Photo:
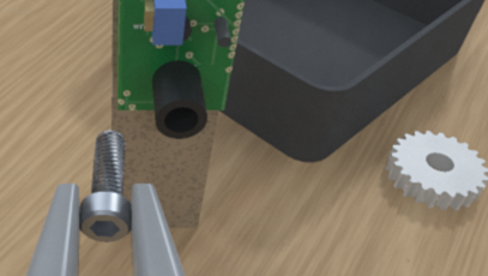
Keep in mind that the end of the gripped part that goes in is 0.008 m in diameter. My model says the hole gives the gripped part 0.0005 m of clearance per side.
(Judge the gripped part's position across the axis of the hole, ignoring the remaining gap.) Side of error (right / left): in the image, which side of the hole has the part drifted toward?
Left
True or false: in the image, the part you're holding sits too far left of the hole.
True
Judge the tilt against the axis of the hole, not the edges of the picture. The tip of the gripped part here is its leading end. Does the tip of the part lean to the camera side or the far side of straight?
It leans to the camera side, by 2°.
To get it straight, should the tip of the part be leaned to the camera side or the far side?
Lean it 2° to the far side.
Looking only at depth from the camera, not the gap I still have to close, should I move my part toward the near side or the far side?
Toward the near side.
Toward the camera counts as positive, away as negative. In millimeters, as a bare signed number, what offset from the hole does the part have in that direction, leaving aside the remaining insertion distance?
-0.9
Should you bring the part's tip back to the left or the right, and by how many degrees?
The left, 3°
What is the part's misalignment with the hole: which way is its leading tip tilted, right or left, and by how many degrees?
Right, 3 degrees
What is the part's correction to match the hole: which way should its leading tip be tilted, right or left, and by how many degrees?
Left, 3 degrees
